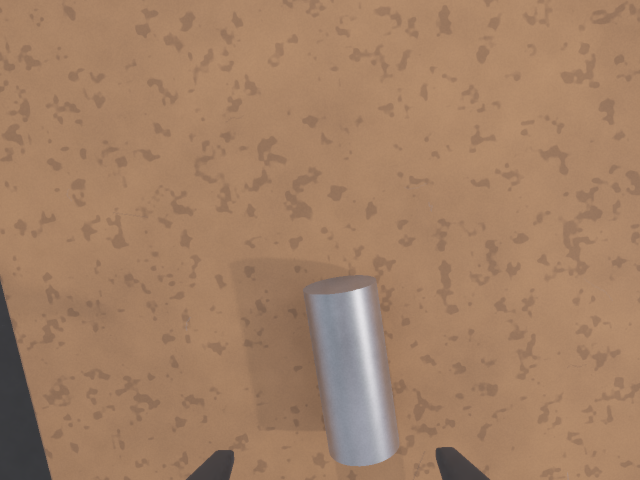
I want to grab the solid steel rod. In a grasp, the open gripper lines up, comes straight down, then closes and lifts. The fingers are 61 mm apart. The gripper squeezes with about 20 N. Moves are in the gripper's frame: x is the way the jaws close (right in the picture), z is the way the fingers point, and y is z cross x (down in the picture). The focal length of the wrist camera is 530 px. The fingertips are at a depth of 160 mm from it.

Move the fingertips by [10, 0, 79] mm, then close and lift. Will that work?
Yes
